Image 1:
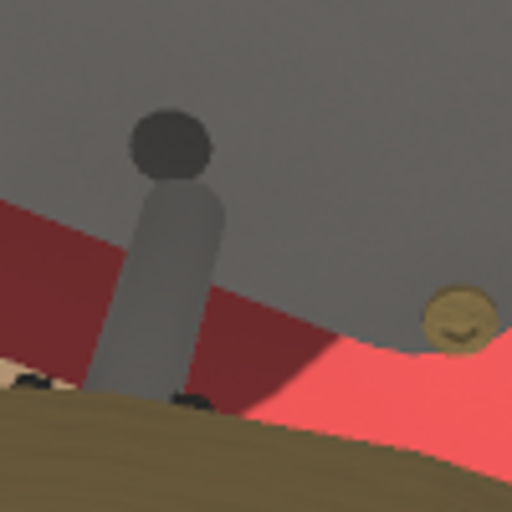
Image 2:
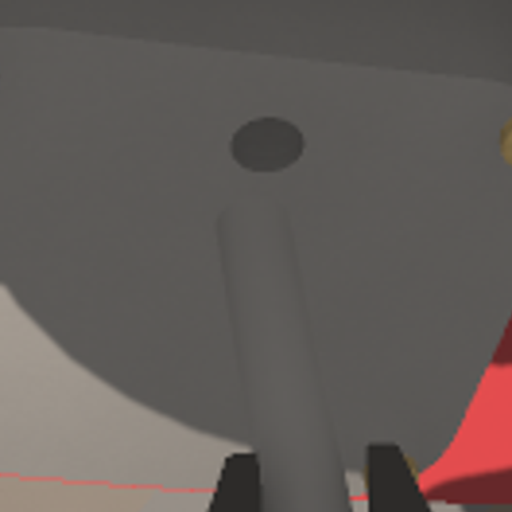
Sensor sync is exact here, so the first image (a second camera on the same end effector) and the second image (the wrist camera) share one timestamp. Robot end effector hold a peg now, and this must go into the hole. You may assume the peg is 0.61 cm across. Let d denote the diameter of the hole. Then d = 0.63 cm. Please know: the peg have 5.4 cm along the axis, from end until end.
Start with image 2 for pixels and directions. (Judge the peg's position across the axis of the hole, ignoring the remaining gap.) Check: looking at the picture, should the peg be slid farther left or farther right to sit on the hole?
Farther right
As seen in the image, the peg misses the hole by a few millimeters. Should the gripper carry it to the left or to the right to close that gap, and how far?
To the right, 1.9 mm
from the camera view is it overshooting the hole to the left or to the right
to the left
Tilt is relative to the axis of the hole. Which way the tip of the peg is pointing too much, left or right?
It points too much to the left.
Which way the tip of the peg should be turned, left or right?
It should be turned to the right.
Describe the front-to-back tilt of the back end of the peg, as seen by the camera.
Leaning toward the camera
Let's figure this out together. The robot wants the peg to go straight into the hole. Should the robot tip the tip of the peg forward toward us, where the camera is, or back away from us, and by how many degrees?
Forward toward us, 2.0 degrees.
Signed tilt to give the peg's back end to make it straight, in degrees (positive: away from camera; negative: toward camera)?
+2.0°
